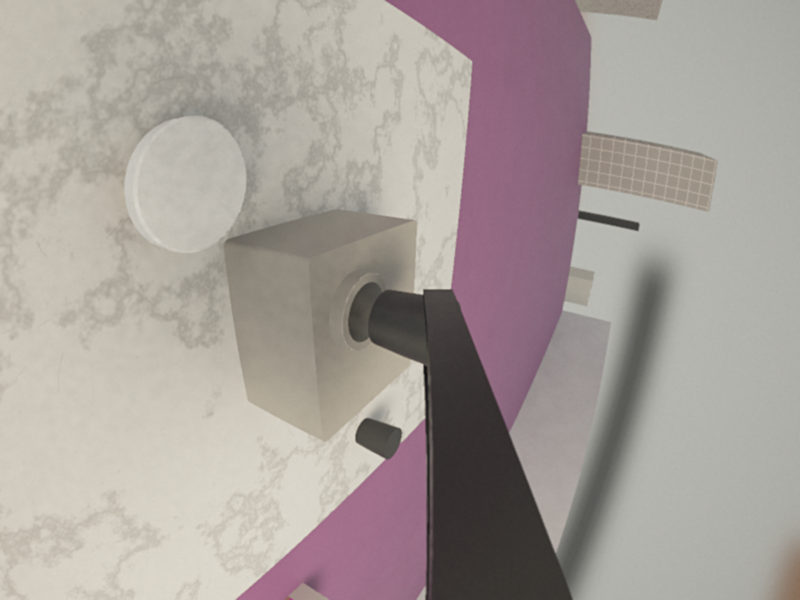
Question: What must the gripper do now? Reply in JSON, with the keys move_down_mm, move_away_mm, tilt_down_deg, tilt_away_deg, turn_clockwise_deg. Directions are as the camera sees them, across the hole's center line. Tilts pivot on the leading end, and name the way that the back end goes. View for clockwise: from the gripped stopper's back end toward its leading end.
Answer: {"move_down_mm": 0.0, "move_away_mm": 0.0, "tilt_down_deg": 0, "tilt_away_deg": 0, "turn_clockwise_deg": 0}
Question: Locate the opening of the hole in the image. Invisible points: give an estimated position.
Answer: (366, 312)
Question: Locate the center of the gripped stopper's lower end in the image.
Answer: (383, 317)
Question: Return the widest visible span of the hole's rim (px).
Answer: 62
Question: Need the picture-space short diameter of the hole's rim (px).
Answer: 32
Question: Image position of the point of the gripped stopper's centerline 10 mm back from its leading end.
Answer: (405, 323)
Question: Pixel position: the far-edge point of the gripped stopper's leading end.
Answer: (395, 320)
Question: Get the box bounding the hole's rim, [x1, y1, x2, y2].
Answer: [348, 282, 383, 342]
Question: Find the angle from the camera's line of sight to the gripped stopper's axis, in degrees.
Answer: 62
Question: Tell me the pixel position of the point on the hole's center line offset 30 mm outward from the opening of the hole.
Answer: (433, 331)
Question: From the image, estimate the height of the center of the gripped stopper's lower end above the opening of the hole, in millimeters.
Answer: 8.2
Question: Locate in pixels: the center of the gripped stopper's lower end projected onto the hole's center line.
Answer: (383, 317)
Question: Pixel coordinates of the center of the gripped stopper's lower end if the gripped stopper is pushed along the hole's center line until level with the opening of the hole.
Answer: (366, 312)
